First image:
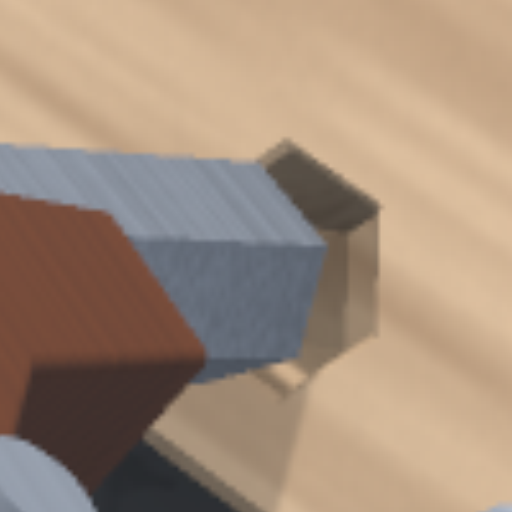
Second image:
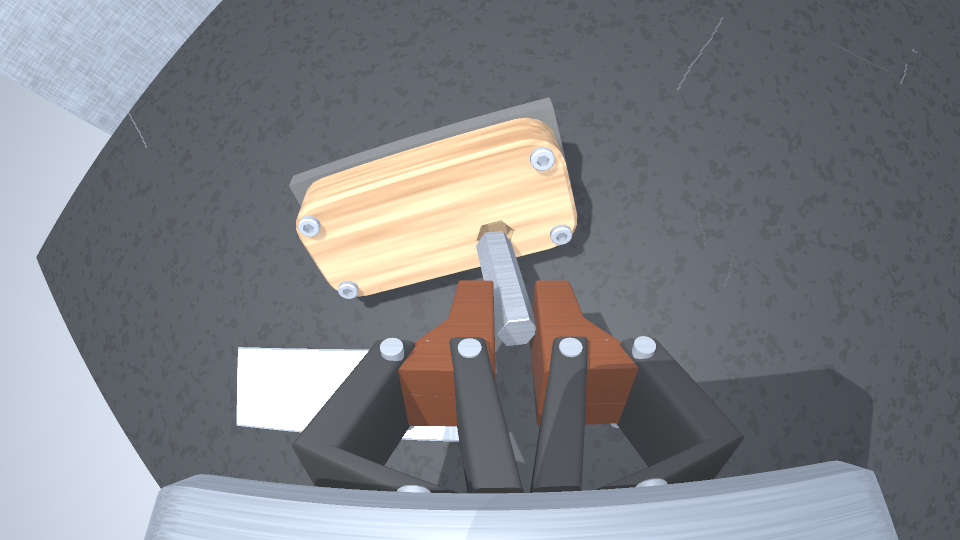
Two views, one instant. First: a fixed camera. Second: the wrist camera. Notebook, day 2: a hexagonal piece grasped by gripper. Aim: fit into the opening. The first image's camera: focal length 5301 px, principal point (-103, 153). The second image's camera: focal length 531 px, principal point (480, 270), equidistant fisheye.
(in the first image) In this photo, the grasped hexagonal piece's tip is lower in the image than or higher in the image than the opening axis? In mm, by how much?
Lower, 0.3 mm
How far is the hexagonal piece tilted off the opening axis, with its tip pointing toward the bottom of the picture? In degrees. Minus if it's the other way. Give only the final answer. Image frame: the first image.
-3
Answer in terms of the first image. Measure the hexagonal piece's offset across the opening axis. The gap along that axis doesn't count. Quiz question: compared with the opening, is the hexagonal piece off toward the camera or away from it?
Away from it
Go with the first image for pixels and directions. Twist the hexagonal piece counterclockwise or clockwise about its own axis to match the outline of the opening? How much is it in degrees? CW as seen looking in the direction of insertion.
Counterclockwise, 16°
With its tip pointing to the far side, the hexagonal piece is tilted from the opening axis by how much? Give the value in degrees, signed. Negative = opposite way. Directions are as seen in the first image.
+5
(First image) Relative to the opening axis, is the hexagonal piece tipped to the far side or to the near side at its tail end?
Near side
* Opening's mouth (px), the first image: (281, 271)
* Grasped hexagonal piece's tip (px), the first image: (232, 273)
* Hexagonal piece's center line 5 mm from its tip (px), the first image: (169, 271)
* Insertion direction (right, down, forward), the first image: [0.63, 0.09, 0.77]
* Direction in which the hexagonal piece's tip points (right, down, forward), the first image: [0.57, 0.04, 0.82]
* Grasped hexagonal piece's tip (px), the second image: (493, 243)
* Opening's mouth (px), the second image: (495, 236)
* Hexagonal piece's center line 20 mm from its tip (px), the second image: (507, 294)
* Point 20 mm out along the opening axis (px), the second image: (502, 287)
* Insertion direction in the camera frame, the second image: [-0.06, -0.67, 0.74]
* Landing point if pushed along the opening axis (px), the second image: (493, 239)
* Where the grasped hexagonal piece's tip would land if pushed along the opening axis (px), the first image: (255, 276)
